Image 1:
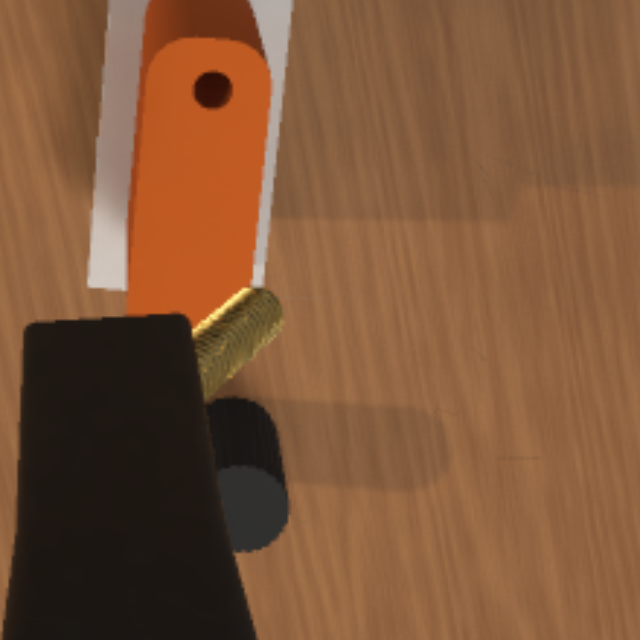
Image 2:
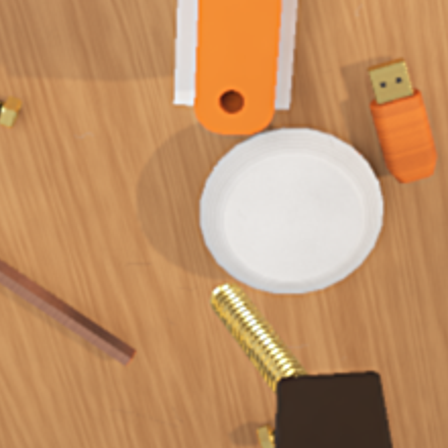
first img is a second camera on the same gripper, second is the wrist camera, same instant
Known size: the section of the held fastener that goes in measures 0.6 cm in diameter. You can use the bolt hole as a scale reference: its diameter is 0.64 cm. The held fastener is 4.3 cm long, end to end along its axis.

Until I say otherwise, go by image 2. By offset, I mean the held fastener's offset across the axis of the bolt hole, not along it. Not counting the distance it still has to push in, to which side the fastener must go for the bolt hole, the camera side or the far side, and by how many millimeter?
To the camera side, 3.5 mm.

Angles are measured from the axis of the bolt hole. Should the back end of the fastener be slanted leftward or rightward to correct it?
It should be slanted leftward.

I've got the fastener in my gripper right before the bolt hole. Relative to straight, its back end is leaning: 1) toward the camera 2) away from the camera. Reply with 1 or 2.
2

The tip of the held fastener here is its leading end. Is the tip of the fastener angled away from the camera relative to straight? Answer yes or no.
no
